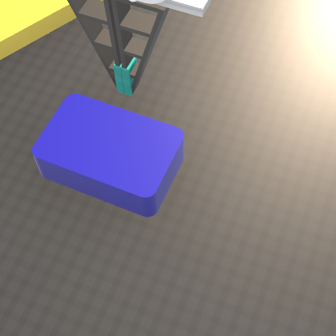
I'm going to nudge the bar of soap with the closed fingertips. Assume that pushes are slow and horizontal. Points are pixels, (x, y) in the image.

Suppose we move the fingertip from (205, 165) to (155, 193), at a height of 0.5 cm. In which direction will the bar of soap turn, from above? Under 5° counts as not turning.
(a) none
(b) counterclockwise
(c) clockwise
c
